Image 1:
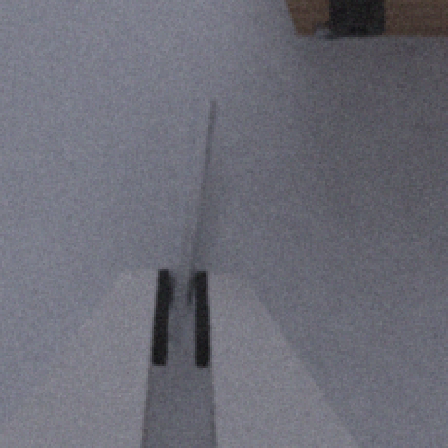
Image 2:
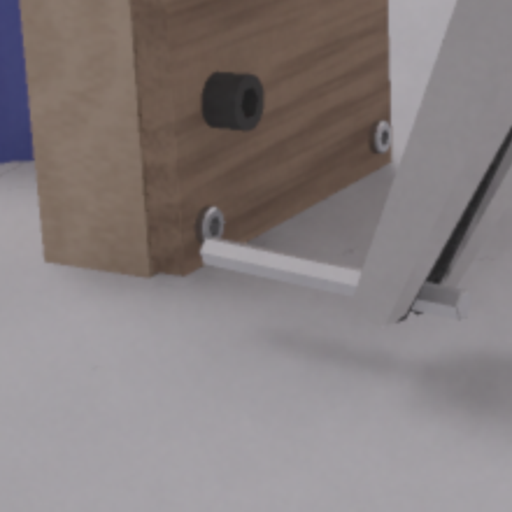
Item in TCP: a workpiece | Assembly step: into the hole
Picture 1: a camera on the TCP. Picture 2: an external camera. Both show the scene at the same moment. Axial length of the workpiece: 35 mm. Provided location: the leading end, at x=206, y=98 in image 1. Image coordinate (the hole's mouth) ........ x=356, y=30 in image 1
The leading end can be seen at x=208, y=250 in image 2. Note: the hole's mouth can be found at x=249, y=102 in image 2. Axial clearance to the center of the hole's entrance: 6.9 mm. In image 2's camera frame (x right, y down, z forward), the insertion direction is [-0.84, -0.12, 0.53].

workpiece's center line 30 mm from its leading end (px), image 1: x=179, y=307
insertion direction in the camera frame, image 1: [0.07, -0.95, 0.31]
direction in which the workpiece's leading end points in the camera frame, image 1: [0.15, -0.95, 0.26]
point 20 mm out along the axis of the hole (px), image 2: x=387, y=114
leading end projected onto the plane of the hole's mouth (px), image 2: x=160, y=243
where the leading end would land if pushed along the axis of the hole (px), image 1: x=208, y=53

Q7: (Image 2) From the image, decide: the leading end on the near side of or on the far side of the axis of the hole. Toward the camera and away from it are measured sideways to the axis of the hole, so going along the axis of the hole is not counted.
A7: near side

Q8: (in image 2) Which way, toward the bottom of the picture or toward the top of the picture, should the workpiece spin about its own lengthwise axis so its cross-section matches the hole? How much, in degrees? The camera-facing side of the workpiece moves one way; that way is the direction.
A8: down, 10°

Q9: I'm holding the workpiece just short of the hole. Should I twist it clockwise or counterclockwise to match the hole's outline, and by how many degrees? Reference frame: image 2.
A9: Counterclockwise, 10 degrees.

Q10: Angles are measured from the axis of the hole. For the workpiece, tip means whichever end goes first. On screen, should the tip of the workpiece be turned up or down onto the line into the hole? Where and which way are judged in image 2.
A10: down

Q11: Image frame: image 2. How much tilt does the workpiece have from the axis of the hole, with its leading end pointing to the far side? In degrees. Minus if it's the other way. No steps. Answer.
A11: 4

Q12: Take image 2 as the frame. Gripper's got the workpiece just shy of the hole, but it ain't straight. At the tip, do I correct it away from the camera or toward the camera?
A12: Toward
